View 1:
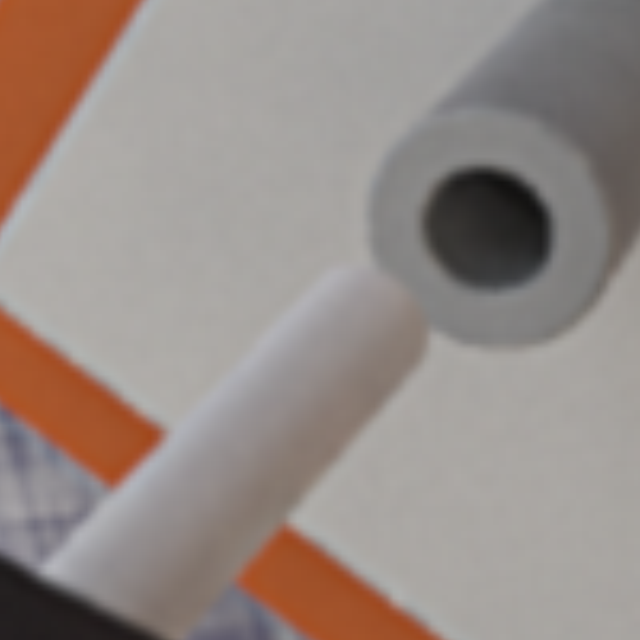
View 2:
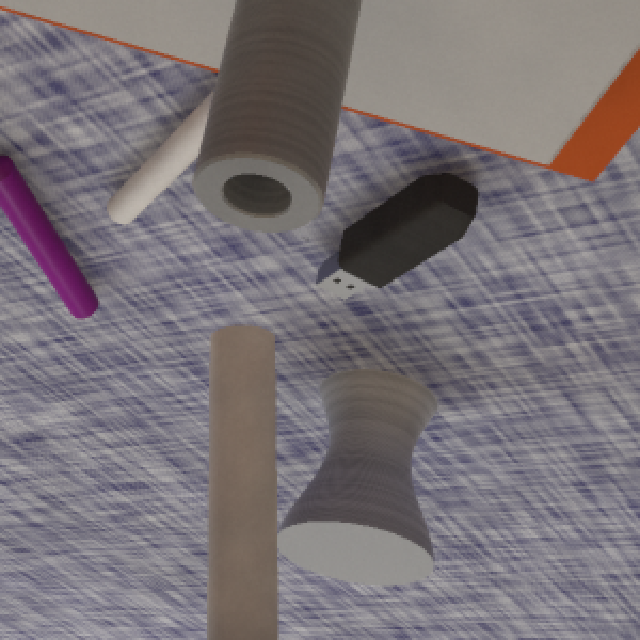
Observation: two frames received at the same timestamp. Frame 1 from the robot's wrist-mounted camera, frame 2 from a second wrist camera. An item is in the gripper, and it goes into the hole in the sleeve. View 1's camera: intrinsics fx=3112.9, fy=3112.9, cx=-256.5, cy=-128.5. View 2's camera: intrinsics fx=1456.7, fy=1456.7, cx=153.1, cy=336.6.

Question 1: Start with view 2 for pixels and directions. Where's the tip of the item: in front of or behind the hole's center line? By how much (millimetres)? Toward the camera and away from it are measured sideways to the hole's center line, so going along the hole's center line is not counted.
2.2 mm behind
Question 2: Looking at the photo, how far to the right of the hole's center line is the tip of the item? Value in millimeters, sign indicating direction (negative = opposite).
+1.7
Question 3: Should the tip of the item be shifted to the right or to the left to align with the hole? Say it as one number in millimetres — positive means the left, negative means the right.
+1.7
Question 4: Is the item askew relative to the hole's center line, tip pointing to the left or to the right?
left
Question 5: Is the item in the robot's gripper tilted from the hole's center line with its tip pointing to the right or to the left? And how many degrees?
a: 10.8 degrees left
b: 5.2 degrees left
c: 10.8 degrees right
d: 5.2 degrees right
a
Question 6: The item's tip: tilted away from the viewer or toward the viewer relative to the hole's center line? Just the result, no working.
toward
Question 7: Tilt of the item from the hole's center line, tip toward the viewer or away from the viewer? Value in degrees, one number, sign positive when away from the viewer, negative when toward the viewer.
-3.4
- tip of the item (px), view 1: [367, 324]
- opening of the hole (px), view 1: [487, 231]
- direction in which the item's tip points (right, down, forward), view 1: [0.54, -0.31, 0.78]
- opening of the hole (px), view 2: [256, 196]
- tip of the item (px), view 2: [242, 339]
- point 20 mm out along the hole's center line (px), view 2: [223, 349]
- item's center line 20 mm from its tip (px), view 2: [242, 516]
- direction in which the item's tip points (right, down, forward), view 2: [0.03, -0.91, 0.42]
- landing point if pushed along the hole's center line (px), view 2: [269, 210]
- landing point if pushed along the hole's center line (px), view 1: [442, 237]
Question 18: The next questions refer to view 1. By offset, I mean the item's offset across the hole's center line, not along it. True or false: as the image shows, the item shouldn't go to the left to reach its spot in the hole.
True
